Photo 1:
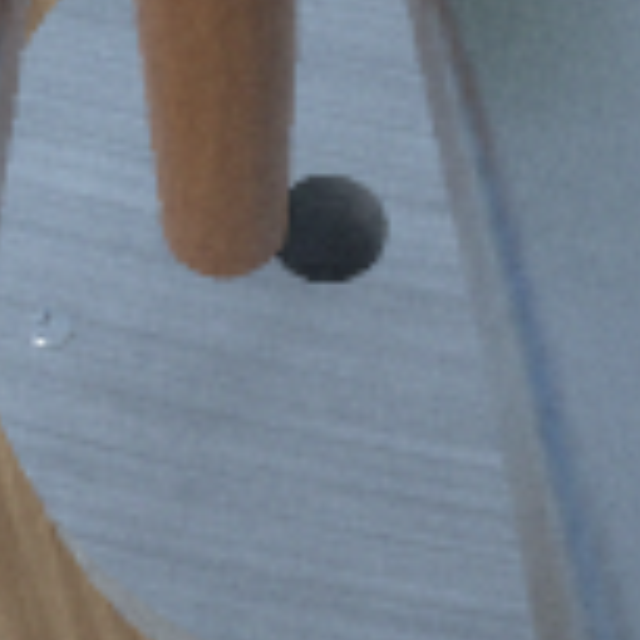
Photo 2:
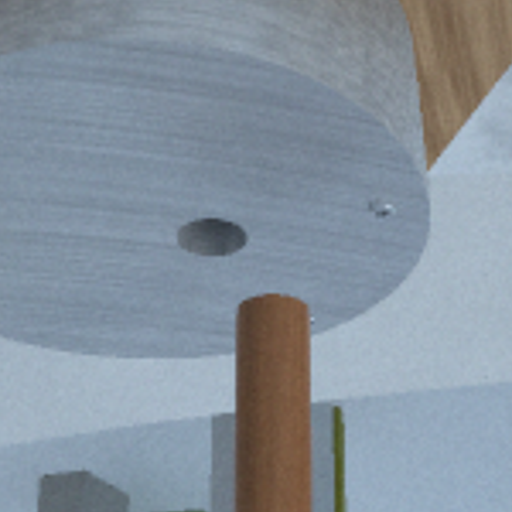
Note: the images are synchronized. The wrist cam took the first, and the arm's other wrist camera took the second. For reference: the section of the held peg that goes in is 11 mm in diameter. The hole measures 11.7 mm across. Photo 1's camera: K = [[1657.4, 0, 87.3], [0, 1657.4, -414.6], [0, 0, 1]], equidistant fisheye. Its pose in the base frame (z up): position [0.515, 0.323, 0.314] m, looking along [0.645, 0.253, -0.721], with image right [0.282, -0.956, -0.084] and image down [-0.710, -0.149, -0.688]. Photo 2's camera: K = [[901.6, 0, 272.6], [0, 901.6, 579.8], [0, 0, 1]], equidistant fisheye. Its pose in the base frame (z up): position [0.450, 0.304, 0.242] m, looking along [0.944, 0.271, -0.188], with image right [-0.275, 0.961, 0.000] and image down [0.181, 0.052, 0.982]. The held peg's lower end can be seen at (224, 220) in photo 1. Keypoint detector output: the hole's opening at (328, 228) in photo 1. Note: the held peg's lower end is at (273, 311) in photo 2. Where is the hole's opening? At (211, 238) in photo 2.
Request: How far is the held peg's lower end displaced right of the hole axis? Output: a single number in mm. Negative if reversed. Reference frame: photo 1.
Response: -9.5

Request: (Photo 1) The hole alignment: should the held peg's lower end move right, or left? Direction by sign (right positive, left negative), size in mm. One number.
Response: 9.5

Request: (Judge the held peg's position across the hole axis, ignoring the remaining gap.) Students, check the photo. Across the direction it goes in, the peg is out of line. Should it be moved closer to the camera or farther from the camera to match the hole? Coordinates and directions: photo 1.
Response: Farther
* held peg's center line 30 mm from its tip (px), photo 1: (219, 67)
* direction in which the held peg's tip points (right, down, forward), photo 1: [0.08, 0.69, 0.72]
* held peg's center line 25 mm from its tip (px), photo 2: (273, 468)
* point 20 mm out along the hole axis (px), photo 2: (208, 346)
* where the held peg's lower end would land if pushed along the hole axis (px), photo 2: (273, 220)
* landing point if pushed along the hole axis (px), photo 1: (226, 282)

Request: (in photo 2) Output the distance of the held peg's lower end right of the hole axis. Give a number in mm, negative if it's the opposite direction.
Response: 9.8

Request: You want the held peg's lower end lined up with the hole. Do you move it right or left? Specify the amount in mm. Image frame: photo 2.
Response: left, 9.8 mm
